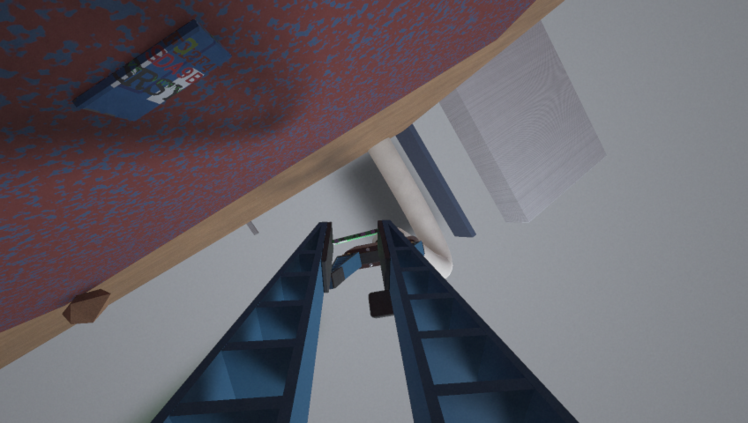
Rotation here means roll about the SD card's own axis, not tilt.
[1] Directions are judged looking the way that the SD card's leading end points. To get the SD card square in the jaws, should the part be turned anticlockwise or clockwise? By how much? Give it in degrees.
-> clockwise, 12°
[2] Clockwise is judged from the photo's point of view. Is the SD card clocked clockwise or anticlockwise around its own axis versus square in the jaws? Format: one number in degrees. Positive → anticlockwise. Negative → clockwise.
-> 12
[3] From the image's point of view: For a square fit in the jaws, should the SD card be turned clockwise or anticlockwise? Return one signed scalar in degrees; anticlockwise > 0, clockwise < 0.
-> -12
